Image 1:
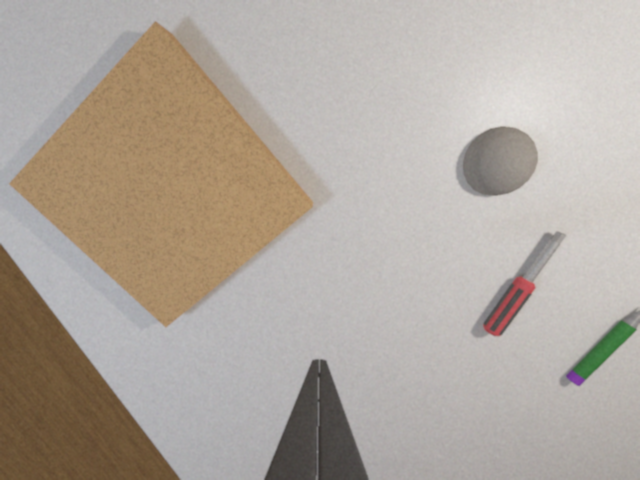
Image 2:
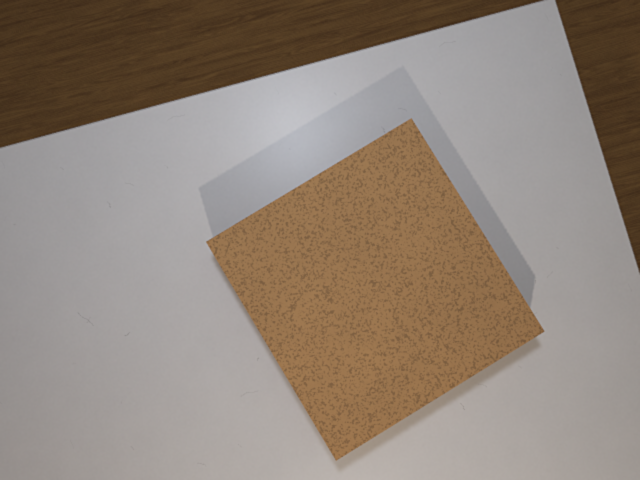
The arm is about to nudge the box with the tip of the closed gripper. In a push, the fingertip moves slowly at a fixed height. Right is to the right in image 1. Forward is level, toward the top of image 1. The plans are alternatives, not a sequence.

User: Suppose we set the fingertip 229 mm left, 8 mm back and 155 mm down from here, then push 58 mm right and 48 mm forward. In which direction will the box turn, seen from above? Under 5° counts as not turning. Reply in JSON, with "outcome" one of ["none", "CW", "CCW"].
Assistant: {"outcome": "none"}

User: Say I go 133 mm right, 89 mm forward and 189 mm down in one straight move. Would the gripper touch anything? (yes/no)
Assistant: yes

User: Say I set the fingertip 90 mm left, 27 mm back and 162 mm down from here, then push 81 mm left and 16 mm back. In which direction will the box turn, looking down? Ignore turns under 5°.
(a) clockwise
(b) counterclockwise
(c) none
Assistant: a

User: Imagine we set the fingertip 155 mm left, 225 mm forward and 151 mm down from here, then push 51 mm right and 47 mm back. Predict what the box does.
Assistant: It slides, and turns clockwise by about 10° (seen from above).

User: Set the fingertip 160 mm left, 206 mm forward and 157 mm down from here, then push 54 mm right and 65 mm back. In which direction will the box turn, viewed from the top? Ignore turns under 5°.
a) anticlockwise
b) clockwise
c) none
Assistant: b

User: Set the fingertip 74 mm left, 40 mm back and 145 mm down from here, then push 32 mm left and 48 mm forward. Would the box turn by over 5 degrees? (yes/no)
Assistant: no

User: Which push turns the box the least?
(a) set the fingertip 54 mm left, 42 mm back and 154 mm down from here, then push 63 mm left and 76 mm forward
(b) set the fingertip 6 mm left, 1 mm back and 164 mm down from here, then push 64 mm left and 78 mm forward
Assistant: (a)

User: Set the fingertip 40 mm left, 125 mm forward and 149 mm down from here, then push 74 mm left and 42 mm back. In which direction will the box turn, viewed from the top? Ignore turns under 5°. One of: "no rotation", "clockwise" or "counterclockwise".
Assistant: no rotation

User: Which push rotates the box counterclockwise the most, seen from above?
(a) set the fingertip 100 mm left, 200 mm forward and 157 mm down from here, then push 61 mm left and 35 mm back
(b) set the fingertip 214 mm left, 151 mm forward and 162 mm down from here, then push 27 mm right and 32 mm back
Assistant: (a)

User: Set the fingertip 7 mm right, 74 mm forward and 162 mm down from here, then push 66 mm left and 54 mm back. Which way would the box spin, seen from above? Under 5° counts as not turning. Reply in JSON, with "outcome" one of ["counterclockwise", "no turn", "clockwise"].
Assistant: {"outcome": "clockwise"}
